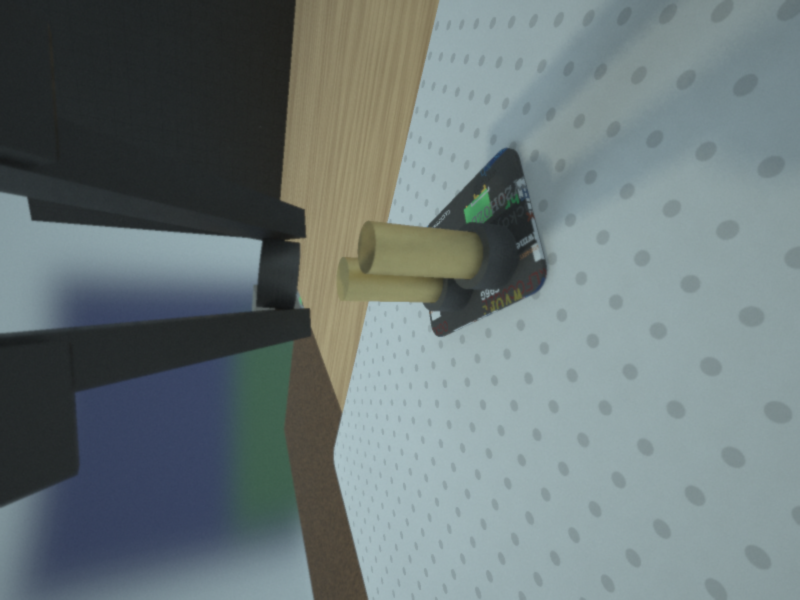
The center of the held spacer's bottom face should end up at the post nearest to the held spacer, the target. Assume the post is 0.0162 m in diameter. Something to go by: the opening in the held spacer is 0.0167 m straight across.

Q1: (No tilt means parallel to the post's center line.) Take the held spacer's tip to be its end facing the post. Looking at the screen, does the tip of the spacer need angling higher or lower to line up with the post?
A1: Higher
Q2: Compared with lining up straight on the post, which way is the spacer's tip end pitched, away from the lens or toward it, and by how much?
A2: Toward the lens, 7°
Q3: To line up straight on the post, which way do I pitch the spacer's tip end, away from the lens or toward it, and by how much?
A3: Away from the lens, 7°
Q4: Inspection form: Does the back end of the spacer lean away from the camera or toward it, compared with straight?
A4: The back end leans 7° away from the camera.
